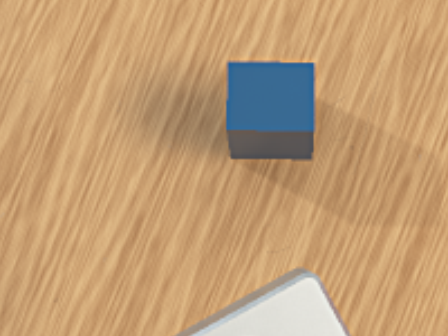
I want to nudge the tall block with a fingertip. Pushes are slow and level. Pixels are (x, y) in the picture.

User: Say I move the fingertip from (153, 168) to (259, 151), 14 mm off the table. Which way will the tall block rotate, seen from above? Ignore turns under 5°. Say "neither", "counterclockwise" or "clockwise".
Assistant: counterclockwise
